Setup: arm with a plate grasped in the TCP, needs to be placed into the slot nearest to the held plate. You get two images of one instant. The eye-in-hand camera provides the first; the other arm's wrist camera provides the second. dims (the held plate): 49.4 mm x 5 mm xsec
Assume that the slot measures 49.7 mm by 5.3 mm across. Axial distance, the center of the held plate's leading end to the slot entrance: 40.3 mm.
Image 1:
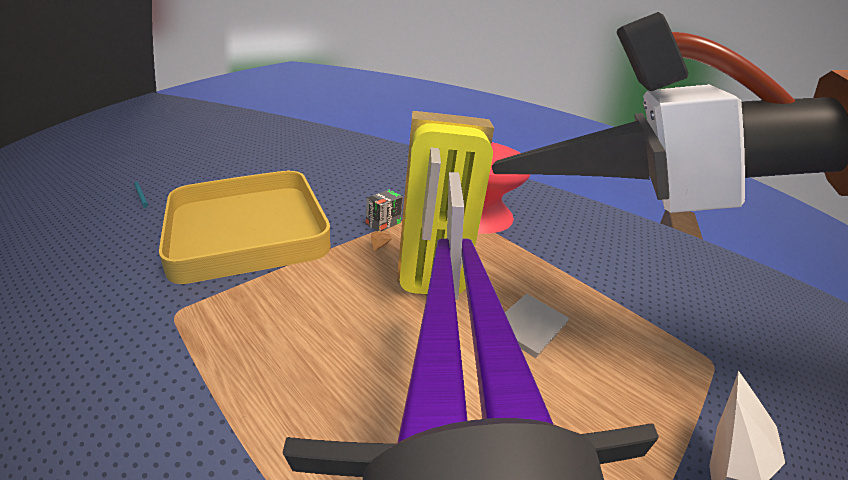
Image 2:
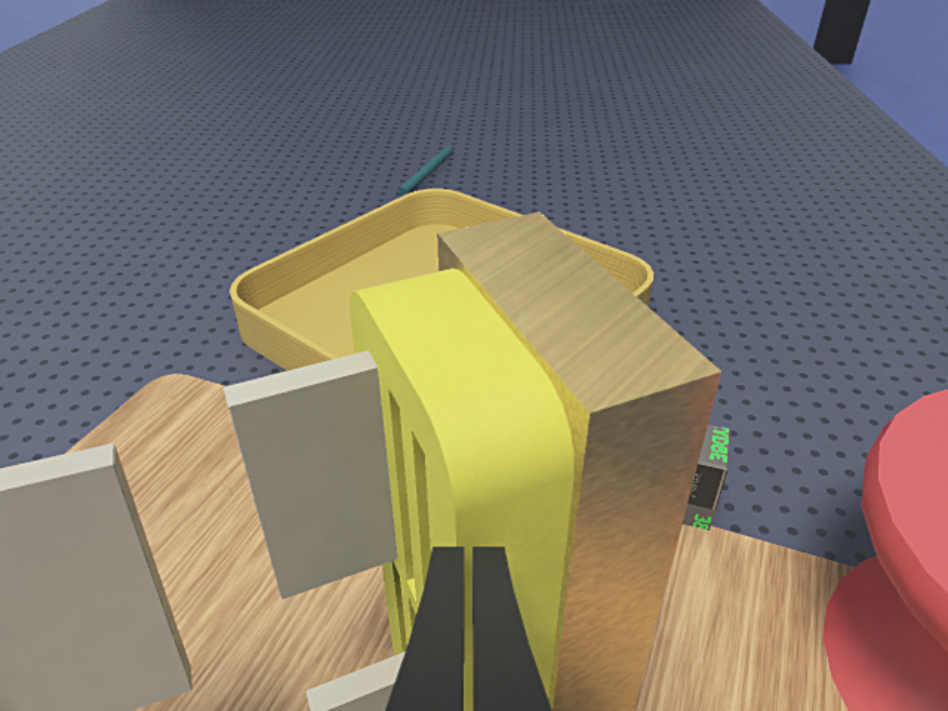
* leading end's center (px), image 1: [452, 216]
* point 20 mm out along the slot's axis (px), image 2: [289, 543]
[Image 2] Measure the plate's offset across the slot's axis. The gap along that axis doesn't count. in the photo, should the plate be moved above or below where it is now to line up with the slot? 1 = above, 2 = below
2
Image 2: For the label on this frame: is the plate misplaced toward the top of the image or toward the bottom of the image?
Top
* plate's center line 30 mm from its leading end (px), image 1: [454, 245]
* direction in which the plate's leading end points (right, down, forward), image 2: [0.93, -0.21, 0.31]
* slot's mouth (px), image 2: [403, 505]
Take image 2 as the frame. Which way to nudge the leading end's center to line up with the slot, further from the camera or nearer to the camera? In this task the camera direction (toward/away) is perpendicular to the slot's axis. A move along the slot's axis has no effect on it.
further
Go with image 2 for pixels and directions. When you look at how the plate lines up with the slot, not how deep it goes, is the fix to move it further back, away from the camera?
Yes
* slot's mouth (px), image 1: [447, 187]
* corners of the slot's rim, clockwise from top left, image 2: [388, 386], [399, 407], [416, 602], [406, 580]
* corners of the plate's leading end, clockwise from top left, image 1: [448, 172], [458, 172], [455, 255], [446, 255]
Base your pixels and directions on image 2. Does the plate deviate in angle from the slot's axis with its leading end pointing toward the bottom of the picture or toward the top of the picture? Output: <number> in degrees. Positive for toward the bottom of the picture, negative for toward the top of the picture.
+2
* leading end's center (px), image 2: [157, 578]
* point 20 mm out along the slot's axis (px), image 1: [449, 202]
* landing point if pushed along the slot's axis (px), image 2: [403, 498]
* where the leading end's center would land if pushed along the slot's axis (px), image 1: [447, 184]
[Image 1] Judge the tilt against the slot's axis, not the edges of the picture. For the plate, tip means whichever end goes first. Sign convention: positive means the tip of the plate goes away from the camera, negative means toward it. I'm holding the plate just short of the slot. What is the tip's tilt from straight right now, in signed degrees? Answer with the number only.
2
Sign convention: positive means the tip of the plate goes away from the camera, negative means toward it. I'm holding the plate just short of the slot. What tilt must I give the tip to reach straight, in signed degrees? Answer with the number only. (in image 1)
-2
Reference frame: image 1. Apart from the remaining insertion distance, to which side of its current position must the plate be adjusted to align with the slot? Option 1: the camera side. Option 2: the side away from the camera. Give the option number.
2
